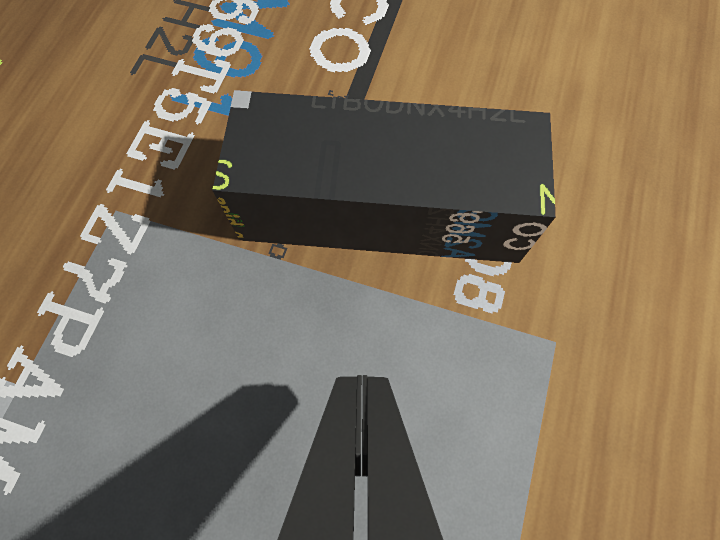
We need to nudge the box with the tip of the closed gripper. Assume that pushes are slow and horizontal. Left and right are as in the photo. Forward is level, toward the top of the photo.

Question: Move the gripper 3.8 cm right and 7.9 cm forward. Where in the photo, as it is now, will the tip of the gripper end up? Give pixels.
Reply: (486, 120)

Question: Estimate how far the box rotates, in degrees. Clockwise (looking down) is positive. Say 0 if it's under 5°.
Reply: -37

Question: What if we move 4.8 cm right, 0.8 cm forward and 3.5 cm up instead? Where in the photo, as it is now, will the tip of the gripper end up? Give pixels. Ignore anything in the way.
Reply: (618, 316)

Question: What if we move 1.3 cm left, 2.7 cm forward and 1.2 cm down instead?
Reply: (318, 294)

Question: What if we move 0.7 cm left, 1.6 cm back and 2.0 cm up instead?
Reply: (328, 452)

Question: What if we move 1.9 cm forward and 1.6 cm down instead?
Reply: (361, 327)

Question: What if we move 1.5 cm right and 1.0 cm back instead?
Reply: (422, 427)
